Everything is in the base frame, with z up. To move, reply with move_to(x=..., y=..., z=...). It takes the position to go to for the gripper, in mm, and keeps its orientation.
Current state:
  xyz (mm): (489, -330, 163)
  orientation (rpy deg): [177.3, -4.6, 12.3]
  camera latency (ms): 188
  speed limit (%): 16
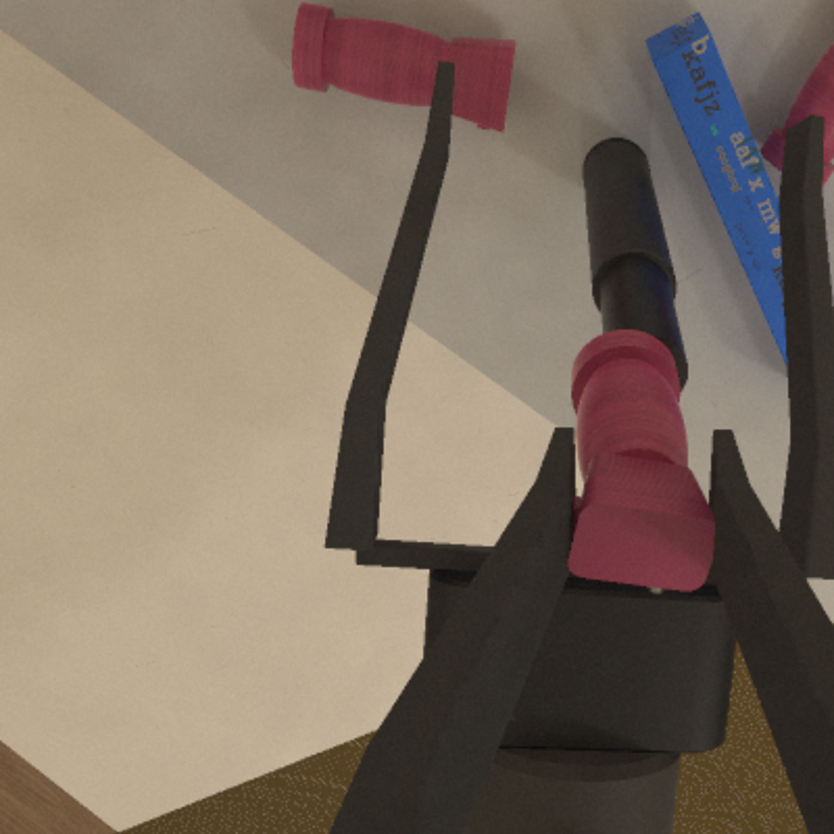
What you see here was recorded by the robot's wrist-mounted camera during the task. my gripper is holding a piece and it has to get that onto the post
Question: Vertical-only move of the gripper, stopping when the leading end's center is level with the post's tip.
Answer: move_to(x=489, y=-330, z=163)
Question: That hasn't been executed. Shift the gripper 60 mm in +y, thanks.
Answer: move_to(x=489, y=-270, z=163)
